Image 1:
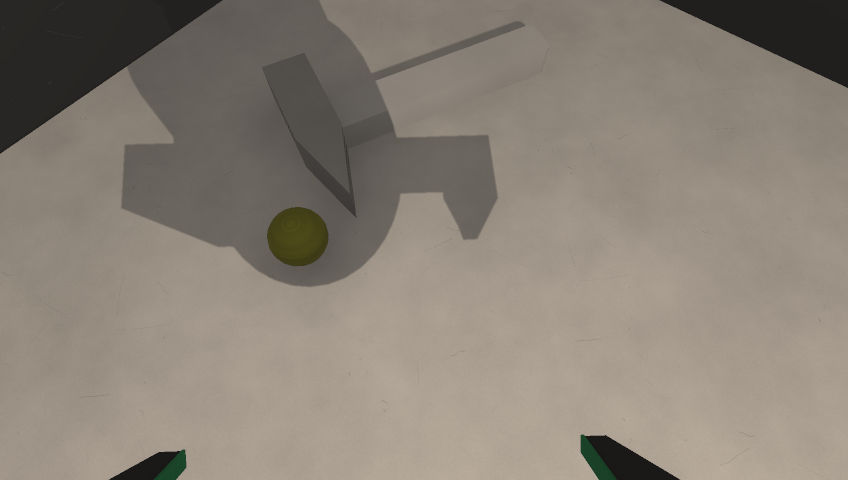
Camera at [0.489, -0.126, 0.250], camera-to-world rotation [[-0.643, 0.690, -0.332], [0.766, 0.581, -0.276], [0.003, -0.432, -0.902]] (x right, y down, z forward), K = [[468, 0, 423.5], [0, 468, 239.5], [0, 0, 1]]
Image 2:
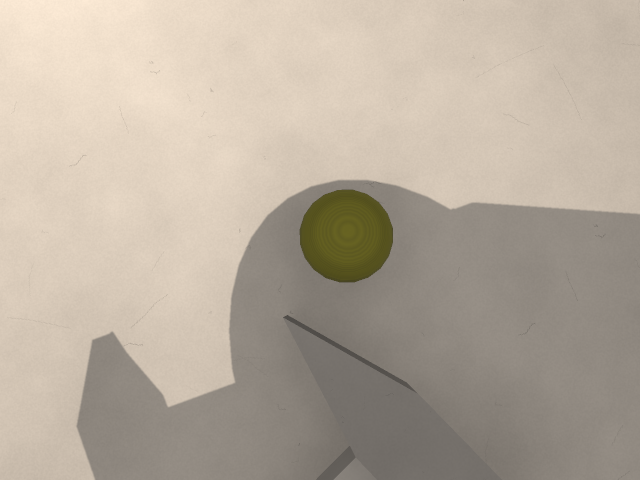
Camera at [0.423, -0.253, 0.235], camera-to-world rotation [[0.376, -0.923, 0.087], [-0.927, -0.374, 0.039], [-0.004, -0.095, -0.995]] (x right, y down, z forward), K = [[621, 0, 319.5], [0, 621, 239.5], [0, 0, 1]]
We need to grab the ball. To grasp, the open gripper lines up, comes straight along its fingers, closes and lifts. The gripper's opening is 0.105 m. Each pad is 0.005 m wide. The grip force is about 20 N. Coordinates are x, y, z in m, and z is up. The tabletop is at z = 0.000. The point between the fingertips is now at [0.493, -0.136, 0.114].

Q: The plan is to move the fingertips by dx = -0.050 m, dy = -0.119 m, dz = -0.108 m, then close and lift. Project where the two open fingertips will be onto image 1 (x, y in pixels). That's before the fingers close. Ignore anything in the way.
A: [213, 241] and [395, 235]

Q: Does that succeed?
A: Yes.

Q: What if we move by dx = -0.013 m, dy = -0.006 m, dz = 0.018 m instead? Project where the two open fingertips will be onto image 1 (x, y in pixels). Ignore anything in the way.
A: [182, 394] and [610, 379]

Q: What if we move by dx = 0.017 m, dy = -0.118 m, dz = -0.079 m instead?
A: [77, 314] and [299, 306]

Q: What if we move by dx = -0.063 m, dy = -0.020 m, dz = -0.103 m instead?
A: [351, 330] and [552, 324]

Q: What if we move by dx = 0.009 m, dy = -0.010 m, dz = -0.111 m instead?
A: [263, 461] and [482, 453]

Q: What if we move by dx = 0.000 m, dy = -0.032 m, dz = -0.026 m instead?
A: [161, 391] and [475, 380]

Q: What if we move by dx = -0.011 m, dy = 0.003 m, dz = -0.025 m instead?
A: [257, 436] and [583, 424]
